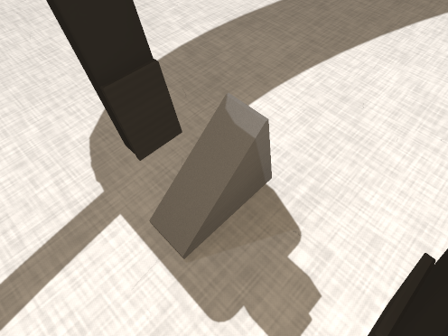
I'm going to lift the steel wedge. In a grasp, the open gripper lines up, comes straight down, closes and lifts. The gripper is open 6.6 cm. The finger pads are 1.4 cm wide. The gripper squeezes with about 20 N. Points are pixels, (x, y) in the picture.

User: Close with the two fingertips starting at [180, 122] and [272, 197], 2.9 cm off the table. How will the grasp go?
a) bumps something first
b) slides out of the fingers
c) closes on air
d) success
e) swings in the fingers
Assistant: d
